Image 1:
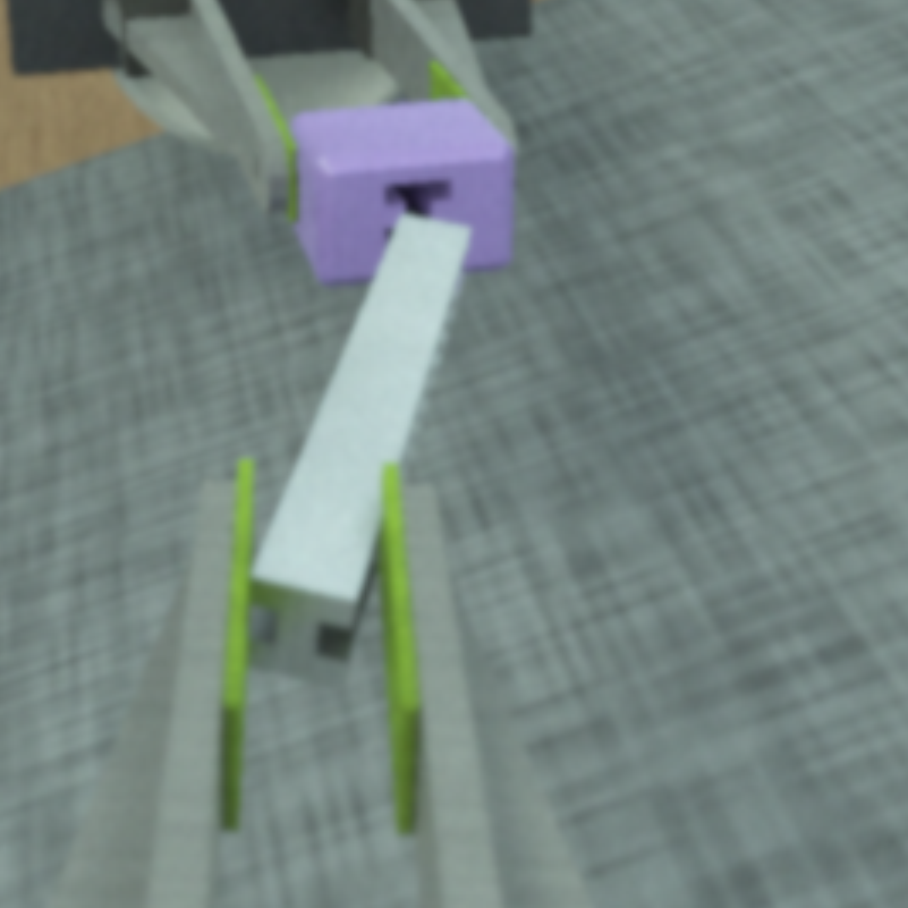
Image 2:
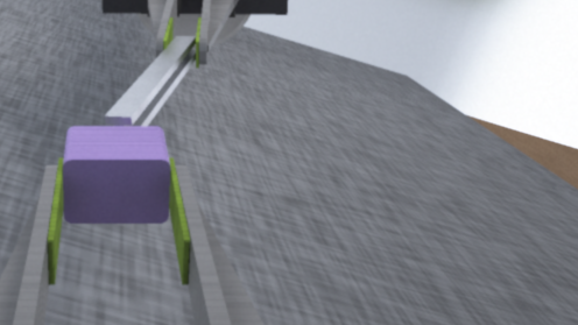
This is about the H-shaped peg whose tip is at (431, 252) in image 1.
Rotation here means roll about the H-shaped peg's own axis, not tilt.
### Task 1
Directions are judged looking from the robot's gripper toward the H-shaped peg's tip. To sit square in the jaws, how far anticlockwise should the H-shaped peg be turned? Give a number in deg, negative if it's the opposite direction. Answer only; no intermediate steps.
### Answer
6

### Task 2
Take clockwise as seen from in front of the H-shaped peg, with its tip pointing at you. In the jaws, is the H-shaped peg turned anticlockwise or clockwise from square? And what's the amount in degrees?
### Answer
Anticlockwise, 6°

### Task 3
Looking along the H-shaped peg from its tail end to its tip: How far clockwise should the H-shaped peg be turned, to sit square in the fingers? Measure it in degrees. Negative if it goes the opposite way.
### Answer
-6
